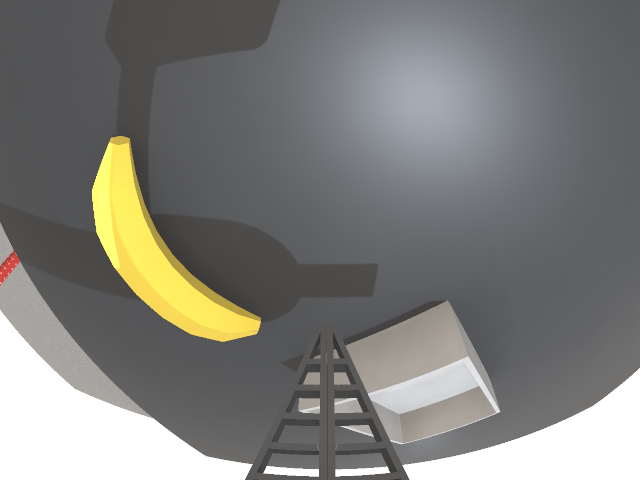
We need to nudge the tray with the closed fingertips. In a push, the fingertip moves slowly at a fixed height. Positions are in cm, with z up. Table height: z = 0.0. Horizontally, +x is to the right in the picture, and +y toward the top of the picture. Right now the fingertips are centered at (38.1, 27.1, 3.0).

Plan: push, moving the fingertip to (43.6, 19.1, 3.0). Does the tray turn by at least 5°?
No

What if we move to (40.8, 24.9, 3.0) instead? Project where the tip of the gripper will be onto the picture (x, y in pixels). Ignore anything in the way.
(376, 352)

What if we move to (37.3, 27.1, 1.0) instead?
(312, 298)
